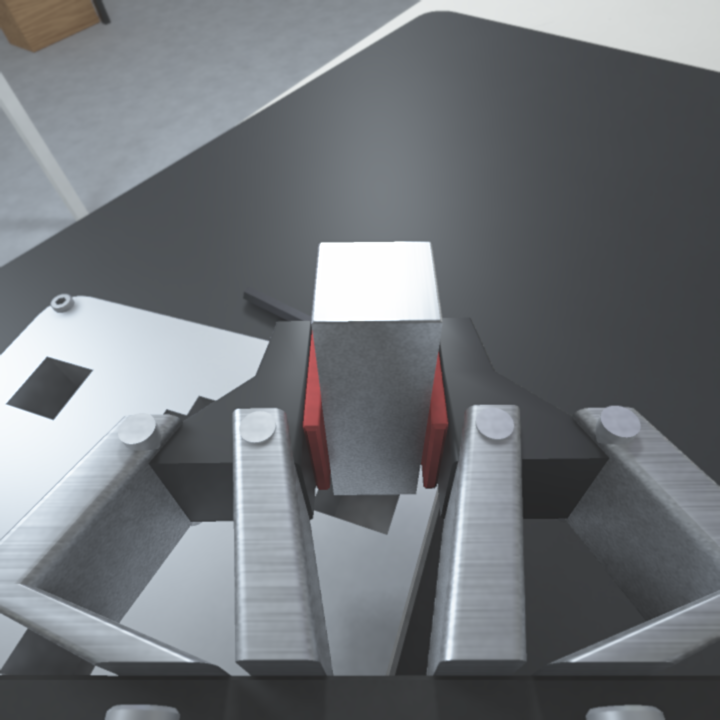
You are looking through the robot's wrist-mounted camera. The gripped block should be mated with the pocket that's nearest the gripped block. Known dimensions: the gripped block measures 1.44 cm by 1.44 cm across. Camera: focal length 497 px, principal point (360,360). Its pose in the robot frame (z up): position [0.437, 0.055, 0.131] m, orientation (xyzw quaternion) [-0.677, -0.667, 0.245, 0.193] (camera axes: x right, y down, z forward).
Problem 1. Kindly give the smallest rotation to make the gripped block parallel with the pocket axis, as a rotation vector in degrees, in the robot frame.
[3, 4, 0]

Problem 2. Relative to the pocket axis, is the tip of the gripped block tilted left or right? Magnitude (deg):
Left, 3.7°

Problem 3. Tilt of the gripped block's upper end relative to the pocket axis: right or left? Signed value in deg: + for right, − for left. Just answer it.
+3.7

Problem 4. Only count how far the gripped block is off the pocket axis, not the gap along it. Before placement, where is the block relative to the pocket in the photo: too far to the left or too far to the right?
It's too far to the right.

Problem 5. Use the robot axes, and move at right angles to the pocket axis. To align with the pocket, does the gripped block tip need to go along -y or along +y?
-y

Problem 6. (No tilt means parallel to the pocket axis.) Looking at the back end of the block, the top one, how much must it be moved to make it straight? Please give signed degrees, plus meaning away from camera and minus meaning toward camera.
-3.7°

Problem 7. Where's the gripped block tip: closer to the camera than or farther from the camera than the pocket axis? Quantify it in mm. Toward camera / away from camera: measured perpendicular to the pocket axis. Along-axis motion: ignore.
Closer, 3.4 mm

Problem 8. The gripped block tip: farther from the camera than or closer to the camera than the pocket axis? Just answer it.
Closer

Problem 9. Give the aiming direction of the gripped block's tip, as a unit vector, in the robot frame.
[0.07, -0.06, -1.00]

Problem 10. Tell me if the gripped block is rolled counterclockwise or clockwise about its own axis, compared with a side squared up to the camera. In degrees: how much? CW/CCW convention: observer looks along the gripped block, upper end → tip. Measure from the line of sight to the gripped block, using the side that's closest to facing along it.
Counterclockwise, 1.2°

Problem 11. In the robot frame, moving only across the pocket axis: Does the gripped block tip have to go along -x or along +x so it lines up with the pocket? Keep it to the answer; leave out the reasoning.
-x

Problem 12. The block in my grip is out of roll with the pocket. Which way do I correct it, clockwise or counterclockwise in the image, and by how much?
Clockwise, by 19.6°.

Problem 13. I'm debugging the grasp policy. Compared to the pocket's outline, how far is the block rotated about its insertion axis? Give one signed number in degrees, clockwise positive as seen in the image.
-19.6°

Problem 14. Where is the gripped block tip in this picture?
(374,458)

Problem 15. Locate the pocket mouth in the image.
(361,484)

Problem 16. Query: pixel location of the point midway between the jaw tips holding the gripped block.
(374,357)

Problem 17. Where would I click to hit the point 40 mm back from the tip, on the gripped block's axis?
(375,298)

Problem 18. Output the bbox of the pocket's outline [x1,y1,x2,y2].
[309, 439, 411, 535]

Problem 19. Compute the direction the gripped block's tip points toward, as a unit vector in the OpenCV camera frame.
[0.02, 0.65, 0.76]

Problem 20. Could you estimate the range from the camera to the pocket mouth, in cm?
11.3 cm

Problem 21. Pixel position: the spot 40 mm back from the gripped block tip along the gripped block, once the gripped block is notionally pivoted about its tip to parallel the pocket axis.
(357,316)

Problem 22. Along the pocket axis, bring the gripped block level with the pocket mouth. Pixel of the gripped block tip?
(378,496)
